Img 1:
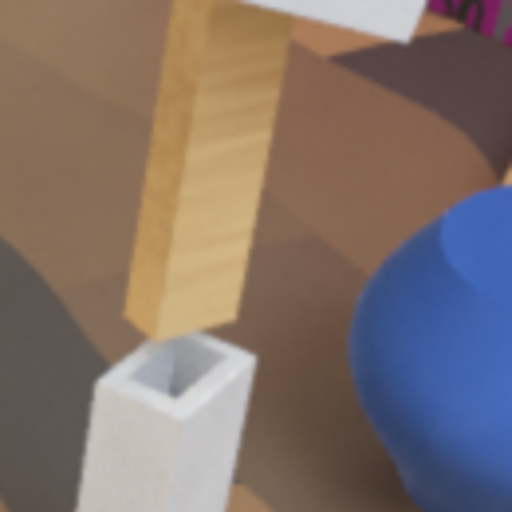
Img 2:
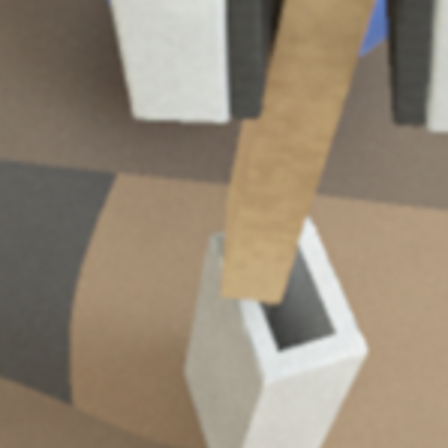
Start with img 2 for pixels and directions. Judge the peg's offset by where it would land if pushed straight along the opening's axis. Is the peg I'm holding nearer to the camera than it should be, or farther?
It's farther than it should be.
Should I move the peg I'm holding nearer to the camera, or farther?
I should move it nearer.
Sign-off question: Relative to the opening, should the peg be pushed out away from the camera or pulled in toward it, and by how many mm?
In toward the camera, 1.6 mm
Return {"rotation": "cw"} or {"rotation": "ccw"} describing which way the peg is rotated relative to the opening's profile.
{"rotation": "cw"}
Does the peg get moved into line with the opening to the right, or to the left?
right
